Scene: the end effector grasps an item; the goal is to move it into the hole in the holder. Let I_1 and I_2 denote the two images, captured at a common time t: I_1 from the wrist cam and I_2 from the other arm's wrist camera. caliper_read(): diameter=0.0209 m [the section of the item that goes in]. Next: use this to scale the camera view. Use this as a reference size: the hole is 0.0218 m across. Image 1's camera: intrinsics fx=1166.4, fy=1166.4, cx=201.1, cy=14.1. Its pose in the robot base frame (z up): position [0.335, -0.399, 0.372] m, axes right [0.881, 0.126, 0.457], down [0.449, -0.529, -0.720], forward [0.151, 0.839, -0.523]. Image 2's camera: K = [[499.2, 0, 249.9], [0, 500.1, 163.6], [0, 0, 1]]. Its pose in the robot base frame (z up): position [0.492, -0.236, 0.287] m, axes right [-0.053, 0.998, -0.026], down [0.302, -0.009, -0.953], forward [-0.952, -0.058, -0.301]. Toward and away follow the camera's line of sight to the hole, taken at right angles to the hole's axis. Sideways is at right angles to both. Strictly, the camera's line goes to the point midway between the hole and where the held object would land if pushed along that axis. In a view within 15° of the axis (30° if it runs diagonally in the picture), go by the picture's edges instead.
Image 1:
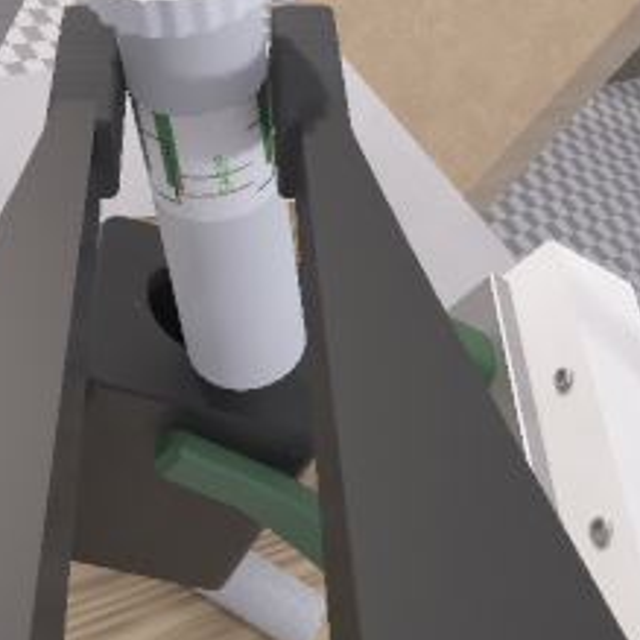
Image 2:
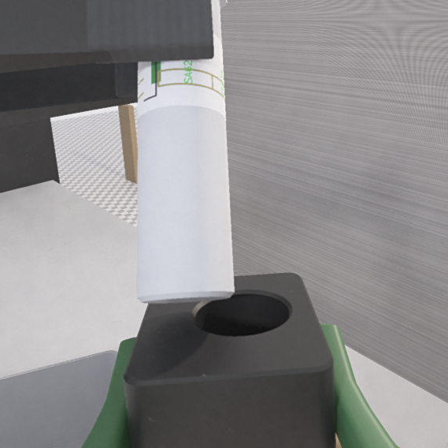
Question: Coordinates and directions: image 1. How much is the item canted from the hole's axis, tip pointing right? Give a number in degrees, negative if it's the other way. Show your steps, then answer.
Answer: Tip at (246, 343)
50 mm back along its center line: (208, 129)
If it were straight, that would be at (362, 147)
The difference has a component of 142.4 px left
At about 6.64 px/mm, that's 142.4 / 6.64 = 21.4 mm
Its rear end leans asin(21.4 / 50) = 25° that way, so its tip points right
Answer: 25

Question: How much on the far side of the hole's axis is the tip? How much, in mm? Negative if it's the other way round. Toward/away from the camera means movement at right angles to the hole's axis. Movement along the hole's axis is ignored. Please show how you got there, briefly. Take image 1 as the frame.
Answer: Image 1: tip at (246, 343), hole at (205, 303)
Image 2: tip at (186, 300), hole at (241, 310)
Let g be the gap along the axis, d the offset away from image 1's camera, and s the offset to the right in image 1
s ≈ 9.9 mm
In image 1 it looks -2.5 mm out along the axis: 0.68 g + 0.73 d - 0.02 s = -2.5
In image 2 it looks 3.0 mm out along the axis: 0.9 g - 0.16 d - 0.41 s = 3.0
Solving: g = 6.2 mm, d = -9.0 mm
Answer: -9.0

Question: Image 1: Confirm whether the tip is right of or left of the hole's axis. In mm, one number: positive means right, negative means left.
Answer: 9.9
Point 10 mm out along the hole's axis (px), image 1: (224, 269)
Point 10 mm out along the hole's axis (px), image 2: (239, 269)
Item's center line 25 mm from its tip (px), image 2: (183, 188)
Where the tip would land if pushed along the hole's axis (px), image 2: (188, 327)
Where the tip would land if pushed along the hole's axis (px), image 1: (234, 363)

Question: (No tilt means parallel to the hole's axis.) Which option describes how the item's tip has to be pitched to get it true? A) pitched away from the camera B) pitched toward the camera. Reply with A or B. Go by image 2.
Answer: A

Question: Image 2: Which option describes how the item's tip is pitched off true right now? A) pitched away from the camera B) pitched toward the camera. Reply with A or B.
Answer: B
